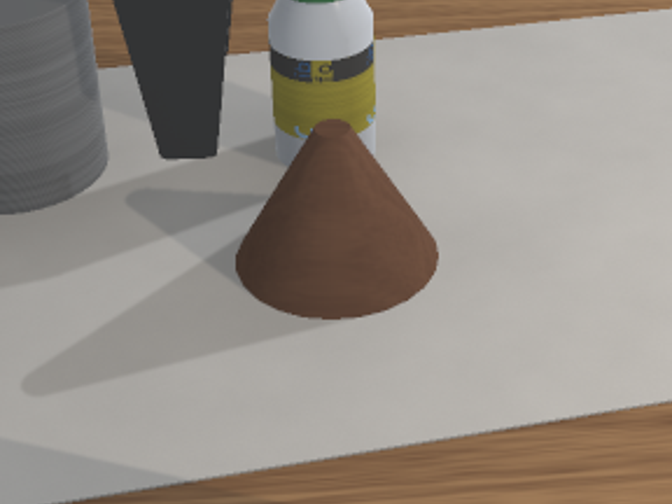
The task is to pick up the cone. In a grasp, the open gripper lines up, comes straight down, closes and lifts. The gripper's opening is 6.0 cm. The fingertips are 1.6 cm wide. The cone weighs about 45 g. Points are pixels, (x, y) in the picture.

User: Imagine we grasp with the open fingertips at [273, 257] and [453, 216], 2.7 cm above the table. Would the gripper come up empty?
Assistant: Yes.
